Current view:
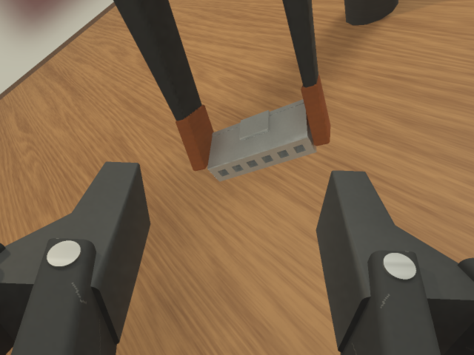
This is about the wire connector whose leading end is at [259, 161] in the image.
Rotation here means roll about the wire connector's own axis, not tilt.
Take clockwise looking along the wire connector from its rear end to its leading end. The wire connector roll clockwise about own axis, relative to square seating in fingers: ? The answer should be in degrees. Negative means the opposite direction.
8

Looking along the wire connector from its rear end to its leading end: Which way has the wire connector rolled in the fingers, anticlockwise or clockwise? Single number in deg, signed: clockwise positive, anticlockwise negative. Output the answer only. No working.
8

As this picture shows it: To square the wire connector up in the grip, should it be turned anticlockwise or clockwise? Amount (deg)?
Clockwise, 8°

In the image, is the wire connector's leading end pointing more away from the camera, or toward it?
Toward
